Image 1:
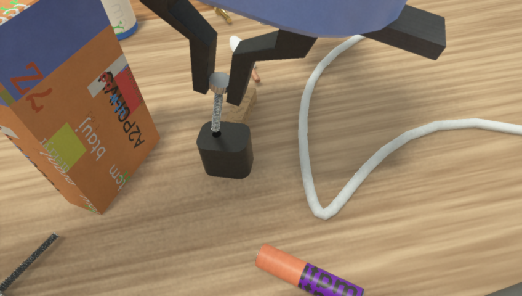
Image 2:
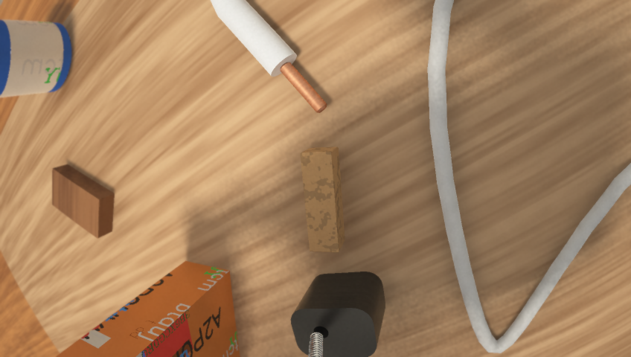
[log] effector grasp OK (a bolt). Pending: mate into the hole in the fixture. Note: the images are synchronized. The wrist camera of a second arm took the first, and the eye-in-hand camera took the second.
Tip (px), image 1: [215, 129]
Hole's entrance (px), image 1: [216, 134]
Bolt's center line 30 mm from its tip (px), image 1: [219, 85]
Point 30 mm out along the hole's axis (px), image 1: [205, 87]
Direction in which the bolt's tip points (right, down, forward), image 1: [-0.17, 0.57, 0.80]
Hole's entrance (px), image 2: [321, 332]
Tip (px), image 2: [316, 336]
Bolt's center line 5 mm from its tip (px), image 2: [316, 347]
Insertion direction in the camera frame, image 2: [0.28, -0.23, 0.93]
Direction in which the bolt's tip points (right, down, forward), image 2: [0.04, -0.23, 0.97]
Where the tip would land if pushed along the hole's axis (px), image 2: [319, 330]
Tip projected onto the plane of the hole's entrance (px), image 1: [216, 133]
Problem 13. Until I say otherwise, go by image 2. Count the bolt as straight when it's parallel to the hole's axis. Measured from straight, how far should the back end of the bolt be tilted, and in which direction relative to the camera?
5°, away from the camera
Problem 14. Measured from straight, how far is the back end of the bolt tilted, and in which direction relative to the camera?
5°, toward the camera
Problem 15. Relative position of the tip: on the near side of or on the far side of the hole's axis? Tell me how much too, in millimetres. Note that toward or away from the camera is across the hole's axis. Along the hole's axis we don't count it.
0 mm
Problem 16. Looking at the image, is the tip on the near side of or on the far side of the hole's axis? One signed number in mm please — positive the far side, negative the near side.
0
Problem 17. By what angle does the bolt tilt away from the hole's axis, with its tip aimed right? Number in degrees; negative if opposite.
-13
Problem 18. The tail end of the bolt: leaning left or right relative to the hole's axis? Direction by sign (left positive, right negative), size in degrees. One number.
-13
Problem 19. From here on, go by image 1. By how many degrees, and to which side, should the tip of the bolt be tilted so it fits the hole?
12° to the right
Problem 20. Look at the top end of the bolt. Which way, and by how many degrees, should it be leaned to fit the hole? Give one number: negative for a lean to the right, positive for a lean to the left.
+12°
